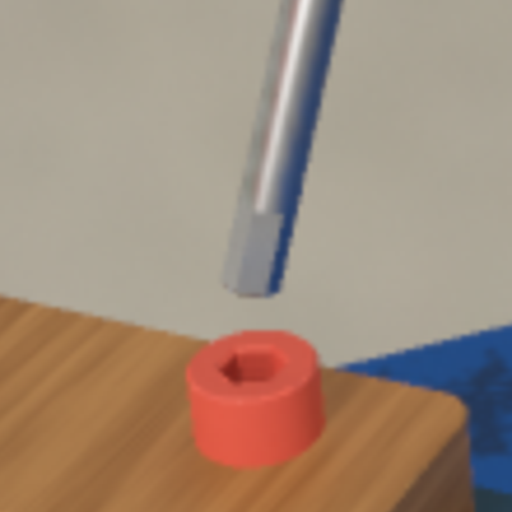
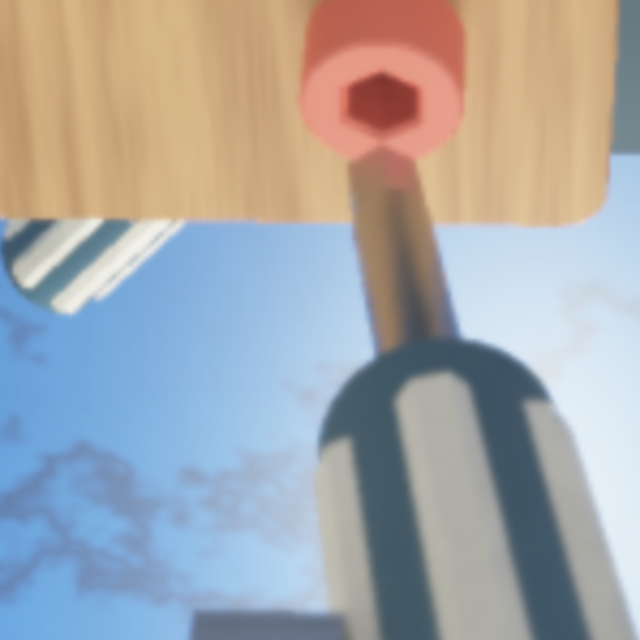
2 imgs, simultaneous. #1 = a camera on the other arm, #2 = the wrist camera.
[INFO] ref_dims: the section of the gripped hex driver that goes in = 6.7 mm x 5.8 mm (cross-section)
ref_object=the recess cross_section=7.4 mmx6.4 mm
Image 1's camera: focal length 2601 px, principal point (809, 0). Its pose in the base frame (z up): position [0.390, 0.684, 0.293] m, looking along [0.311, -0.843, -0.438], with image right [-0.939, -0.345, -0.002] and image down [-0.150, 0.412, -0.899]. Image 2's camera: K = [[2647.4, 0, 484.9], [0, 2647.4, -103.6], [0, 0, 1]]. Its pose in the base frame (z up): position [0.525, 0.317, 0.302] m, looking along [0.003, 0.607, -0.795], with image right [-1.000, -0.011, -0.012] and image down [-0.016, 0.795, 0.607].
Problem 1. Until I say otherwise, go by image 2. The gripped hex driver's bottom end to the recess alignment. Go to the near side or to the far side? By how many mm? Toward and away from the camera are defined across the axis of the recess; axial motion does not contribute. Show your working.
Image 2: tip at (381, 177), recess at (381, 105)
Image 1: tip at (249, 289), recess at (252, 363)
Let g be the gap along the axis, d the offset away from image 2's camera, and s the offset to the right in image 2
s ≈ 0.4 mm
In image 2 it looks 6.2 mm out along the axis: 0.67 g + 0.74 d = 6.2
In image 1 it looks 8.2 mm out along the axis: 0.84 g - 0.43 d - 0.34 s = 8.2
Solving: g = 9.7 mm, d = -0.4 mm
Final answer: 0.4 mm to the far side
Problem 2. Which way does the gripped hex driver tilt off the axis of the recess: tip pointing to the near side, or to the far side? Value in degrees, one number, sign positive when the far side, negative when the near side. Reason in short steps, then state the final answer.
If it were straight, the gripped hex driver would be seen about 44° from end-on
It's seen about 24° from end-on
Its tail end leans 44 - 24 = 20° to the near side, so its tip points to the far side
Final answer: 20
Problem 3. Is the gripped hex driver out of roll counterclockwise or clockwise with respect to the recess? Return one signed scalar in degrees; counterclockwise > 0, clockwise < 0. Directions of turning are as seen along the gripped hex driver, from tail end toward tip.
1
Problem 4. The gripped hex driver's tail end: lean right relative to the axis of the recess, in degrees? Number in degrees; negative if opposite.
6
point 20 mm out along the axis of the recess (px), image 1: (235, 211)
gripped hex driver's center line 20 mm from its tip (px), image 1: (286, 119)
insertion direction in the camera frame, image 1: [0.00, 0.90, 0.44]
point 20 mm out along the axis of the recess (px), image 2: (371, 267)
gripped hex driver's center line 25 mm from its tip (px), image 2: (409, 306)
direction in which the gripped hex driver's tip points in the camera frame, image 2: [-0.12, -0.30, 0.95]
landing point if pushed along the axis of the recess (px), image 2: (386, 102)
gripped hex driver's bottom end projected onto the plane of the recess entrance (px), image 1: (257, 362)
